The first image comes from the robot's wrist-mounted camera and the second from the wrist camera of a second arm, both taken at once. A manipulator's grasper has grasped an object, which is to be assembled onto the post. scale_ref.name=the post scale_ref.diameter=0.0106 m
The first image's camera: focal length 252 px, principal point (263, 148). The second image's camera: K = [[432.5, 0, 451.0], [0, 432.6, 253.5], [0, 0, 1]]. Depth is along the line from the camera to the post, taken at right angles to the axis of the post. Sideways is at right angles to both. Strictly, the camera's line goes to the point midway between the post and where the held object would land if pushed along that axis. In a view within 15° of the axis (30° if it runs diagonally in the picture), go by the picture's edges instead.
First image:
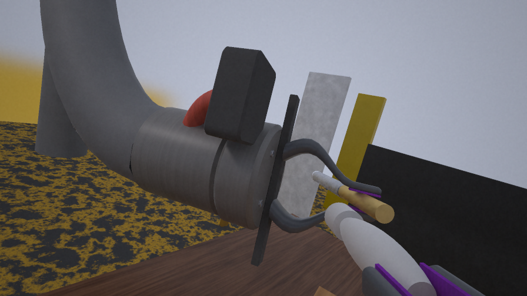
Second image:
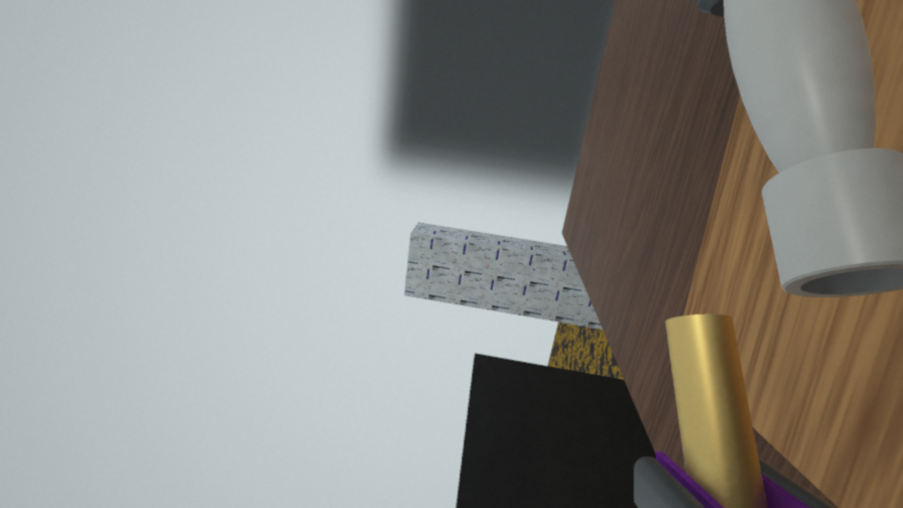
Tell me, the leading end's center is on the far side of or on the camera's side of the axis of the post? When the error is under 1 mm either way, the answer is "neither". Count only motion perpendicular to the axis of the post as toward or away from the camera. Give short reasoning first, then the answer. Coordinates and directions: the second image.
The second image: leading end at (857, 282), post at (697, 320)
The first image: leading end at (338, 216), post at (384, 213)
Let g be the gap along the axis, d the offset away from the second image's camera, and s the offset to the right in the second image
s ≈ 20.2 mm
In the second image it looks 3.5 mm out along the axis: 0.98 g - 0.18 d + 0.02 s = 3.5
In the first image it looks -18.5 mm out along the axis: 0.51 g + 0.8 d - 0.31 s = -18.5
Solving: g = 0.3 mm, d = -15.5 mm
Answer: camera's side

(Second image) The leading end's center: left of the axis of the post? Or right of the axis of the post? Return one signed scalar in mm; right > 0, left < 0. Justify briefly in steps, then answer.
Leading end at (857, 282), post at (697, 320)
Gap along the axis ≈ 0.4 mm
Pushed straight on, it lands at (857, 285)
Its miss has a component of 160.1 px right
Scale that way ≈ 7.92 px/mm
Offset = 160.1 / 7.92 = 20.2 mm
Answer: 20.2

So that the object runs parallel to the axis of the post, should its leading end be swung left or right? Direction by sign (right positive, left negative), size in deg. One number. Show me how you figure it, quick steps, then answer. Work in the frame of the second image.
Leading end at (857, 282)
30 mm back along its center line: (805, 91)
If it were straight, that would be at (801, 90)
The difference has a component of 4.3 px right
At about 8.77 px/mm, that's 4.3 / 8.77 = 0.5 mm
Its tail end leans asin(0.5 / 30) = 1° that way, so its leading end points left
Answer: 1
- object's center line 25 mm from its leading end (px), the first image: (357, 234)
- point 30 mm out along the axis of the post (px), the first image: (420, 234)
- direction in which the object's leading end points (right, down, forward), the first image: [-0.03, -0.05, 1.00]
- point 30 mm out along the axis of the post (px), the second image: (674, 173)
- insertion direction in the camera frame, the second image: [-0.03, 0.94, -0.33]
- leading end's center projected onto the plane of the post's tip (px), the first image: (338, 216)

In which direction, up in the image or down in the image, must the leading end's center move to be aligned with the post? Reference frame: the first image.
up

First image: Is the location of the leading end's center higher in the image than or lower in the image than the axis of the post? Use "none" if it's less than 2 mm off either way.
none

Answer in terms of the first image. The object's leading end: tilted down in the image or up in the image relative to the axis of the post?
up
